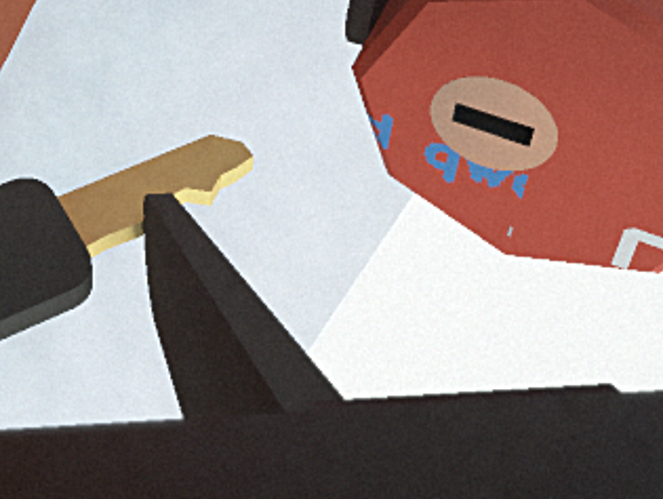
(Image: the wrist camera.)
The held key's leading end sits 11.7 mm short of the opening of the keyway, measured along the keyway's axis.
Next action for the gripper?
Swing the held key's rear end 34° to the right and 10° toward the viewer, pivoting on its leading end. Move the held key 24.6 mm to the right and 13.2 mm toward the viewer. Then guide it straight in.
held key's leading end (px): (247, 155)
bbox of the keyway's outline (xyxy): [451, 102, 535, 146]
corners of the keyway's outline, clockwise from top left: (455, 102), (535, 128), (529, 146), (451, 120)
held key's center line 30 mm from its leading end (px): (40, 242)
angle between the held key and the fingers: 75°
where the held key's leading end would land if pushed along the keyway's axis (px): (280, 100)
